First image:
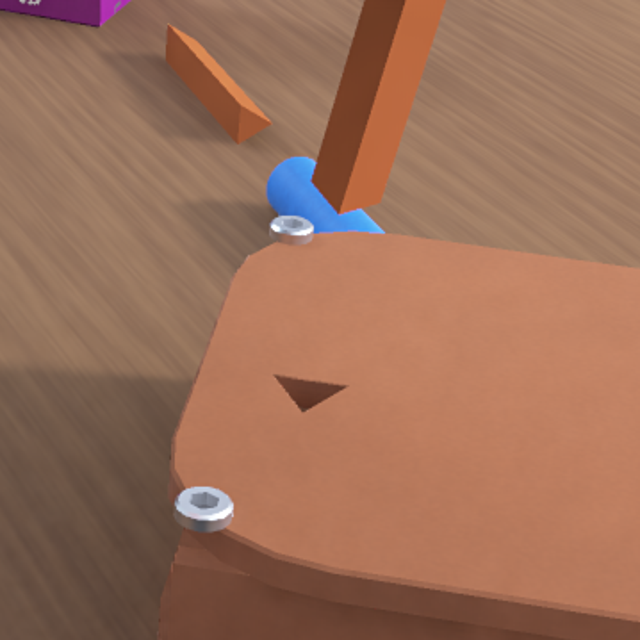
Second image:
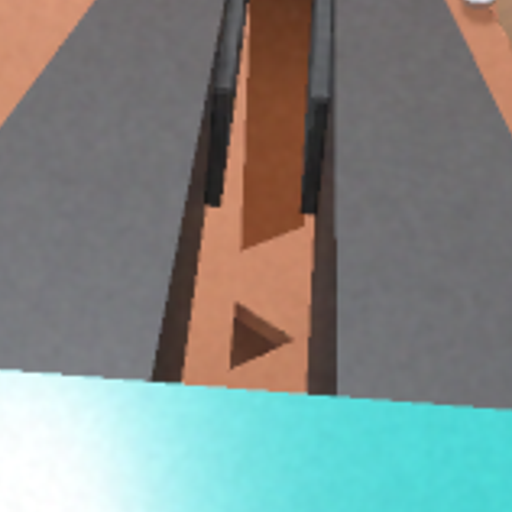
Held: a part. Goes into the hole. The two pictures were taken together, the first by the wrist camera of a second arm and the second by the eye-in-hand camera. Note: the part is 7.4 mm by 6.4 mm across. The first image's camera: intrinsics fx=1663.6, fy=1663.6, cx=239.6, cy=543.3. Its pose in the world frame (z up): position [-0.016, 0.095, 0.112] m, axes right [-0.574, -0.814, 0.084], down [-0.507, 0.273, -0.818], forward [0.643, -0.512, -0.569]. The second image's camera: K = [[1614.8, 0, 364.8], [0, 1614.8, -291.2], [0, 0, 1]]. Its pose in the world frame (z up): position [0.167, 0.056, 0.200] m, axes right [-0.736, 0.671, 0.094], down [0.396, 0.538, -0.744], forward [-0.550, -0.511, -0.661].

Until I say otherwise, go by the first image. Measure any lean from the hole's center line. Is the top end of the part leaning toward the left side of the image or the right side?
Right side
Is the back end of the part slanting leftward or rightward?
It slants rightward.
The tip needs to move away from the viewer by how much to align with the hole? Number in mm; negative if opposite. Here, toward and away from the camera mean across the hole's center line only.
0.1
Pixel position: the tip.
(343, 199)
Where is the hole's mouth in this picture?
(308, 390)
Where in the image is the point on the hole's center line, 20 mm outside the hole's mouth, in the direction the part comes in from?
(329, 218)
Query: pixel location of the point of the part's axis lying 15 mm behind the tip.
(387, 56)
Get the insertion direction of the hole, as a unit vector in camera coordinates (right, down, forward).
[-0.08, 0.82, 0.57]
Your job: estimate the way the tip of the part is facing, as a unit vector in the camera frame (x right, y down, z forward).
[-0.25, 0.80, 0.55]
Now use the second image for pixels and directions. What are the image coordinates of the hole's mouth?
(253, 336)
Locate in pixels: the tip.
(263, 224)
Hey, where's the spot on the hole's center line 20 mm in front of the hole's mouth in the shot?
(262, 244)
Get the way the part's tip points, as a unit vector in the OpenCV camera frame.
[-0.07, 0.85, 0.53]
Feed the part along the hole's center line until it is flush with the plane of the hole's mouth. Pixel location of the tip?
(253, 327)
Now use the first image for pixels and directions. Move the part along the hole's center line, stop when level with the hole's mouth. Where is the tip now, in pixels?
(318, 391)
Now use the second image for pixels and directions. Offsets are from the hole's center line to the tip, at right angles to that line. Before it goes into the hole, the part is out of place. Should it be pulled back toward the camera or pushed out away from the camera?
Pulled back
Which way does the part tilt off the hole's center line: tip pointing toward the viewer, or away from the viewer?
toward
